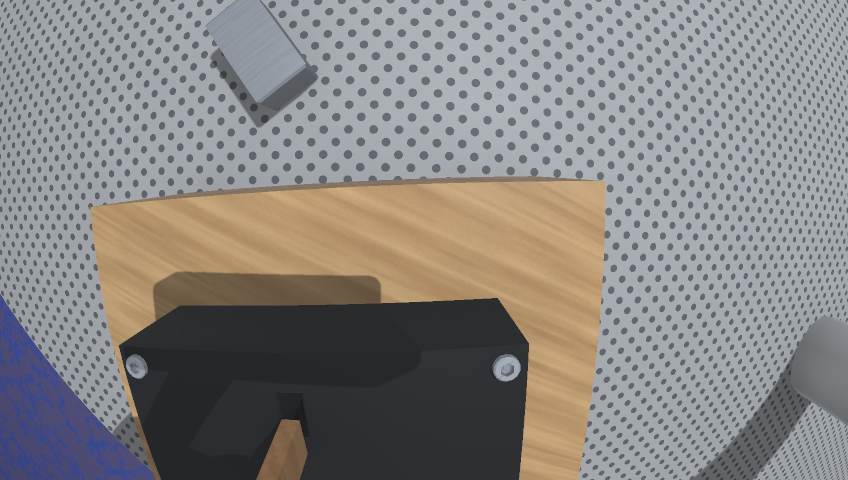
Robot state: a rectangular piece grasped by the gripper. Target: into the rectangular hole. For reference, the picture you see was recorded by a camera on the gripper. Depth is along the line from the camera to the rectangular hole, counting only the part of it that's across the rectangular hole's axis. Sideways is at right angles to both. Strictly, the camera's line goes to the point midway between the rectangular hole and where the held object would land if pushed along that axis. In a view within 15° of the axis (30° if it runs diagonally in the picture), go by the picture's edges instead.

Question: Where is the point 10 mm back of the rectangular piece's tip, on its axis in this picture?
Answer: (285, 464)
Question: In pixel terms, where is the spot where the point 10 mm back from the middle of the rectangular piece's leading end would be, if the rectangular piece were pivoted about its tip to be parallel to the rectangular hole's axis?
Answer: (285, 460)
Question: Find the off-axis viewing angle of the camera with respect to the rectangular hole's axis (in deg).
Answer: 36
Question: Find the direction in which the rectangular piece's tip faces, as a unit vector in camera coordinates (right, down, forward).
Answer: [0.00, -0.28, 0.96]
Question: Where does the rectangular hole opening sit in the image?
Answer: (292, 416)
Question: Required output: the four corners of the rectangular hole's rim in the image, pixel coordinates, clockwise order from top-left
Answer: (276, 393), (300, 394), (308, 438), (285, 437)
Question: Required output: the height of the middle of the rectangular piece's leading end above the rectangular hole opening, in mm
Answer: 1.0
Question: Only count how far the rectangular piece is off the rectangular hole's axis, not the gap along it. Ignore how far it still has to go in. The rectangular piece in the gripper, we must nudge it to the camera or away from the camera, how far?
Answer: To the camera, 5.0 mm.
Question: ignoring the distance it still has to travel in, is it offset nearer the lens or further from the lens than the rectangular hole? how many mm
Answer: further from the lens, 5.0 mm
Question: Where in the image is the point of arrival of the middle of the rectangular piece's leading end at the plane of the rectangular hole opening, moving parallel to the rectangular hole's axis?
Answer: (295, 434)
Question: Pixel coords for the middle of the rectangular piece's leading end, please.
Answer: (294, 437)
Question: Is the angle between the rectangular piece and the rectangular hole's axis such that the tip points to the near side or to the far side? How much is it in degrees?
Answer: 7° to the near side
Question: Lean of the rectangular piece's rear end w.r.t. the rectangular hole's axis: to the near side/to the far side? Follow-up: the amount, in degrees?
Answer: 7° to the far side
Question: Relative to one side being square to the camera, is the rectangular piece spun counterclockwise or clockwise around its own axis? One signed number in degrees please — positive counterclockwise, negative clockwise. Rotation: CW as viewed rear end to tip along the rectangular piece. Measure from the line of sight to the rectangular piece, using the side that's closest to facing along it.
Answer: 25
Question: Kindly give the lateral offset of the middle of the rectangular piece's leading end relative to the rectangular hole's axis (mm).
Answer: 5.6
